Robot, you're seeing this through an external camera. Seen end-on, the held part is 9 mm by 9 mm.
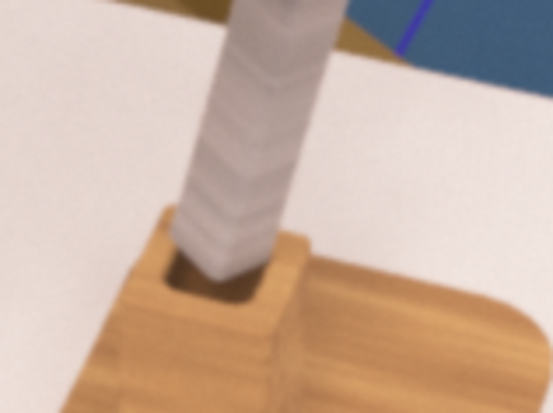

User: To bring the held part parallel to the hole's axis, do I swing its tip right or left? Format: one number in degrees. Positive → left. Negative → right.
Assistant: -10

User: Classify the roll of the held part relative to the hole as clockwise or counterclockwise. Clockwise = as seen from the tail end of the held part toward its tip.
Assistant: Clockwise

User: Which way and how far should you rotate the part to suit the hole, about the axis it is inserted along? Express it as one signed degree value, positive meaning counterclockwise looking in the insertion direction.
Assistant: +33°

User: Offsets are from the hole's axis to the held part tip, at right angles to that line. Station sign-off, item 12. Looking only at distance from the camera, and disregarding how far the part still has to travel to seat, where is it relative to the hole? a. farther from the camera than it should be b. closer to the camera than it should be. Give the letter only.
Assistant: a

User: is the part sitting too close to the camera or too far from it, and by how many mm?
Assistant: too far from the camera, 1.0 mm

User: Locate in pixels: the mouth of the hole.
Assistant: (217, 265)

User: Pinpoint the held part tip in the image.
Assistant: (219, 245)

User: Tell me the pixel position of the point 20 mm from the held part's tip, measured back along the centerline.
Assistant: (258, 110)

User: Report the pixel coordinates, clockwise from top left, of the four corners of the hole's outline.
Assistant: (187, 226), (274, 247), (248, 306), (159, 284)

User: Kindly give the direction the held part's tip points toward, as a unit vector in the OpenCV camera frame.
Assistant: [-0.17, 0.80, 0.58]

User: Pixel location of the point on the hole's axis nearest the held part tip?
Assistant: (218, 251)

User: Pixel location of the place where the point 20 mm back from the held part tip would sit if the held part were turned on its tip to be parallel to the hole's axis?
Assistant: (226, 104)

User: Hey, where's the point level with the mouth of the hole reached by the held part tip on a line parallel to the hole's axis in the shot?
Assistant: (219, 259)
